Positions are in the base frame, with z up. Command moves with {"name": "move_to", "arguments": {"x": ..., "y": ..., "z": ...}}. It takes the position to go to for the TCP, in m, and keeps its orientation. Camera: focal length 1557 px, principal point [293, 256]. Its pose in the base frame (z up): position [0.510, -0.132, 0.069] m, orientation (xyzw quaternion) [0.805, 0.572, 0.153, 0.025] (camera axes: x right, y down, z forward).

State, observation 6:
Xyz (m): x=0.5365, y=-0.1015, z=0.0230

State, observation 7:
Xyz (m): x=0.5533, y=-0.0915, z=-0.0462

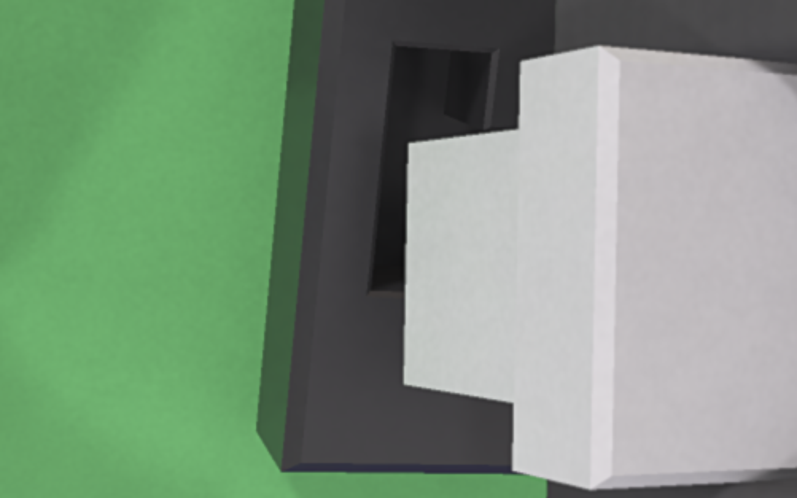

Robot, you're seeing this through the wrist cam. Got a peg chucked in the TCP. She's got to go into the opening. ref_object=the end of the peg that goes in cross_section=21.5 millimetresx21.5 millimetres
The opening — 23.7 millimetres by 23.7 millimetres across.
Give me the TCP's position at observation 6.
x=0.5365, y=-0.1015, z=0.0230
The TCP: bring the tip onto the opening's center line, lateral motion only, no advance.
{"name": "move_to", "arguments": {"x": 0.5473, "y": -0.0872, "z": -0.0462}}
